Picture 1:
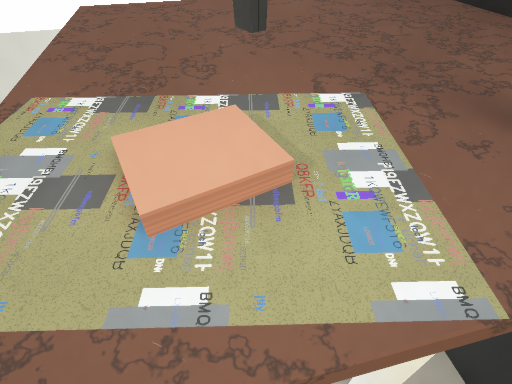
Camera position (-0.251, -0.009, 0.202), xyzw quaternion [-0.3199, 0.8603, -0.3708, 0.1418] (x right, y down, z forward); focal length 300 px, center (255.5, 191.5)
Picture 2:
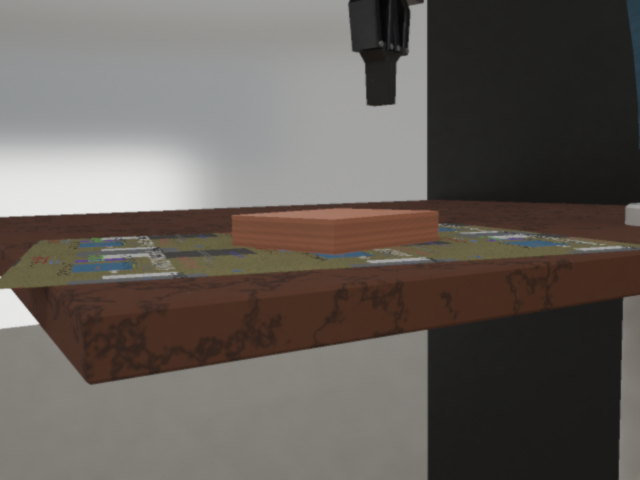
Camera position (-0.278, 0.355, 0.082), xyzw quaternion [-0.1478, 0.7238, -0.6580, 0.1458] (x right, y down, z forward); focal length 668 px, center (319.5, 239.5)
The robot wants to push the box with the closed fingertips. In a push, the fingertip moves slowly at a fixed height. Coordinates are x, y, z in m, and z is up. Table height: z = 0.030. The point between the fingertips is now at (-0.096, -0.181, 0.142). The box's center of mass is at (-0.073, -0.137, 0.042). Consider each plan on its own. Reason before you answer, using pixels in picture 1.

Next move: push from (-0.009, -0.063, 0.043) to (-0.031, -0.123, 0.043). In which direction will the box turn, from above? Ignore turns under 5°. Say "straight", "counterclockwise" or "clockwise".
Center of mass: (199, 158)
Path: (83, 168) to (157, 146)
Looking along the push, its line passes 0.035 m left of the center of mass.
Pushing on the left turns it clockwise.
Answer: clockwise

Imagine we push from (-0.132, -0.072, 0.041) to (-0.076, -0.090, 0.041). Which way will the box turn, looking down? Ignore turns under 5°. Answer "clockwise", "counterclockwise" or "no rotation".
Center of mass: (199, 158)
Path: (185, 238) to (157, 188)
Looking along the push, its line passes 0.044 m left of the center of mass.
Pushing on the left turns it clockwise.
Answer: clockwise

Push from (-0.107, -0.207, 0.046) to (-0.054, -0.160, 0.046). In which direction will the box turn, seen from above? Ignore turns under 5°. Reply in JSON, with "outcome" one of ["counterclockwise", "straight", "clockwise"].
Center of mass: (199, 158)
Path: (279, 135) to (204, 136)
Looking along the push, its line passes 0.030 m right of the center of mass.
Pushing on the right turns it counterclockwise.
Answer: {"outcome": "counterclockwise"}
